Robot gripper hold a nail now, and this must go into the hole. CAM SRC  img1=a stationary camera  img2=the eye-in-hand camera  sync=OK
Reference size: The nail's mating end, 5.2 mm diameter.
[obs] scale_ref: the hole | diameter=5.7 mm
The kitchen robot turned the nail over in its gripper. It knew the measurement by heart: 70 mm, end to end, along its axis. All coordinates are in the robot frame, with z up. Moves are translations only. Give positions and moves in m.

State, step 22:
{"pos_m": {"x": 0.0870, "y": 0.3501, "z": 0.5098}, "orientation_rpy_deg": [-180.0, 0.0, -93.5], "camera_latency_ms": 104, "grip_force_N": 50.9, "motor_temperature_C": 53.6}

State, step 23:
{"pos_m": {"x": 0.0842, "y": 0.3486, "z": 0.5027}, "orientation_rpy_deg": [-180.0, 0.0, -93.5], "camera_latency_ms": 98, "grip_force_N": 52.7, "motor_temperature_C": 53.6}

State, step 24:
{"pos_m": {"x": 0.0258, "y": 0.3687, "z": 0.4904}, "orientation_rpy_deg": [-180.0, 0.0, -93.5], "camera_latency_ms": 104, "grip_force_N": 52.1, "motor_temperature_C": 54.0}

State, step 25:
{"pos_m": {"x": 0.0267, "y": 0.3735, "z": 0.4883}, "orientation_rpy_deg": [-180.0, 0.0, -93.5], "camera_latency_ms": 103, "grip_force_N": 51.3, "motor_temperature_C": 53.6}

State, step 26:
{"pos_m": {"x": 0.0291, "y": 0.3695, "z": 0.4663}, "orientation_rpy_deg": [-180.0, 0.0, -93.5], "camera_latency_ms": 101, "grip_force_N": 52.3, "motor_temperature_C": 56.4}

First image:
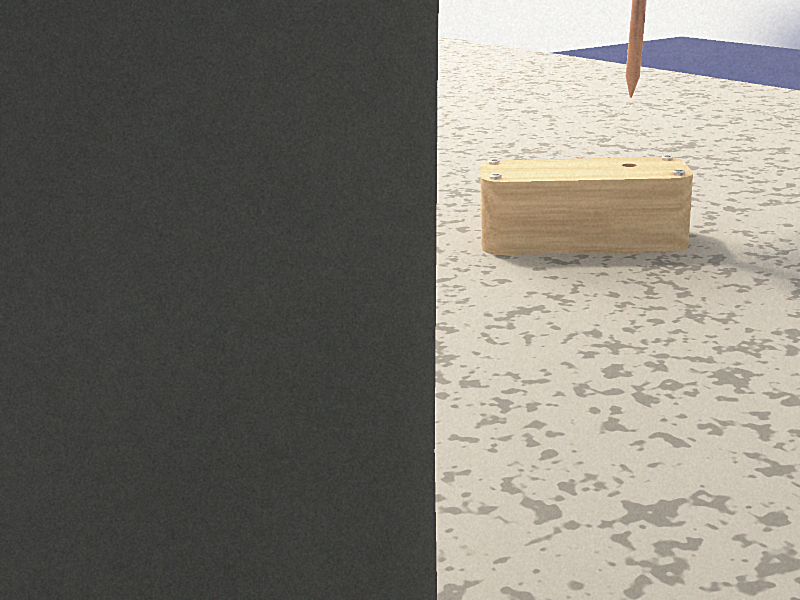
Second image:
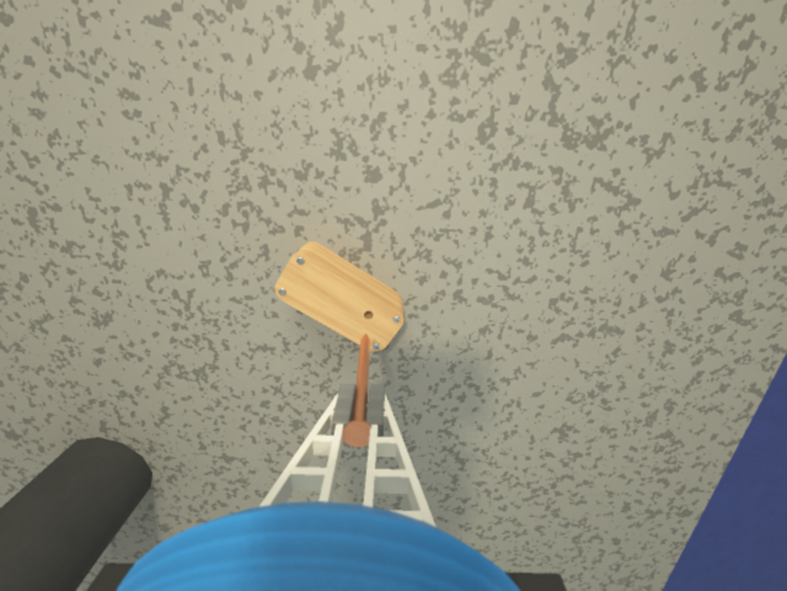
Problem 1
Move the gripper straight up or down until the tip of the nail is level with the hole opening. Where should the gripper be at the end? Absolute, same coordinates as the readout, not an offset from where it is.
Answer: {"x": 0.0291, "y": 0.3695, "z": 0.4410}

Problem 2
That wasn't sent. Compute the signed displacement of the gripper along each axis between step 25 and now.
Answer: {"x": 0.0024, "y": -0.0040, "z": -0.0220}

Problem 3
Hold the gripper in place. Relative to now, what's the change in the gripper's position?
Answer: {"x": 0.0000, "y": 0.0000, "z": 0.0000}
